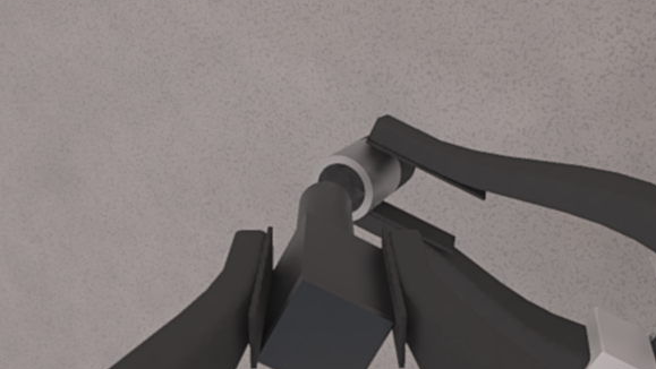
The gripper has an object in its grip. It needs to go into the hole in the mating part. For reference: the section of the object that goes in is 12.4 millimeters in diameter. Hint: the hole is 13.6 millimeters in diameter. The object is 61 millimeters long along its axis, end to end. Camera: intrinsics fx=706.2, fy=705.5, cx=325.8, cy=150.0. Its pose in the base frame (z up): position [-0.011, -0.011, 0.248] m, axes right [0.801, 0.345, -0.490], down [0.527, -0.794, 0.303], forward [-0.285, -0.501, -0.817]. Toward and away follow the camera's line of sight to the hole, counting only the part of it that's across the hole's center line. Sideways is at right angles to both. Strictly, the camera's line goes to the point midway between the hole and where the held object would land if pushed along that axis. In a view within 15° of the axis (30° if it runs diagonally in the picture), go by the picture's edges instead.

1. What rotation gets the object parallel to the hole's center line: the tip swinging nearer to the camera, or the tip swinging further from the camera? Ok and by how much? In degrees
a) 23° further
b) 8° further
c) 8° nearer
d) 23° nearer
d

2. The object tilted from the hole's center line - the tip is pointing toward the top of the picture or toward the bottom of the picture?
Up

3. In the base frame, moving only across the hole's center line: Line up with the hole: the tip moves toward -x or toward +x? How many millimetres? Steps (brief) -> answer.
Move toward the bottom of the picture ≈ -1.3 mm, along [0.89, -0.45, 0.03]
Move further from the camera ≈ 2.4 mm, along [-0.45, -0.89, 0.06]
x: -1.3 × 0.89 + 2.4 × -0.45 = -2.2 mm
Answer: -x, 2.2 mm

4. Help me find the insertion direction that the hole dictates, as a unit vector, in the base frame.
[0.00, -0.07, -1.00]

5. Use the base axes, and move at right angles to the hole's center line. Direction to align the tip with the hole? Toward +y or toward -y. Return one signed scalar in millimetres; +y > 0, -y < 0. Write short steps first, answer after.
Move toward the bottom of the picture ≈ -1.3 mm, along [0.89, -0.45, 0.03]
Move further from the camera ≈ 2.4 mm, along [-0.45, -0.89, 0.06]
y: -1.3 × -0.45 + 2.4 × -0.89 = -1.6 mm
Answer: -1.6

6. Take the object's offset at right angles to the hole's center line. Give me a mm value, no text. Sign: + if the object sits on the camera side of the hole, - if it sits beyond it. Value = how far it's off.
2.4

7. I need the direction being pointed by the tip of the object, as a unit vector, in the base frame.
[-0.41, -0.27, -0.87]
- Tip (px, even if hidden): (325,205)
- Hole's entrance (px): (341,188)
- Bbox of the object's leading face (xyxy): [301, 183, 348, 227]
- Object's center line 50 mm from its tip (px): (324,307)
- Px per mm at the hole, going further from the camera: 3.3
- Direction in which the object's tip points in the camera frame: [0.00, -0.26, 0.96]
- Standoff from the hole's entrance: 13.6 mm
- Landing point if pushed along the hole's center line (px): (350,188)
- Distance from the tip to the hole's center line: 2.7 mm
